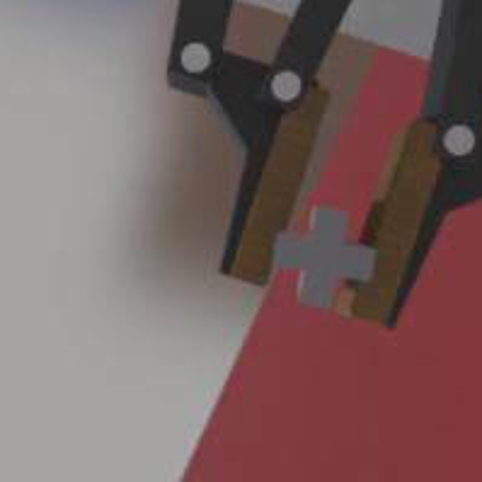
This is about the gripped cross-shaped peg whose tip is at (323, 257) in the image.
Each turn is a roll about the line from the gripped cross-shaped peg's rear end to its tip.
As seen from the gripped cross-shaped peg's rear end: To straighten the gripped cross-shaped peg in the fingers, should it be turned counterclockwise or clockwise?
Counterclockwise
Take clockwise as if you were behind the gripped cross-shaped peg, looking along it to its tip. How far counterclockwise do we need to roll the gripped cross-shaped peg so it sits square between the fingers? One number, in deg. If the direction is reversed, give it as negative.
+8.4
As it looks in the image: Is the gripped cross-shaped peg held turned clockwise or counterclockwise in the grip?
Counterclockwise
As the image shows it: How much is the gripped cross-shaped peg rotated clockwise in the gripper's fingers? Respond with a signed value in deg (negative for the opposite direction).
-8.4
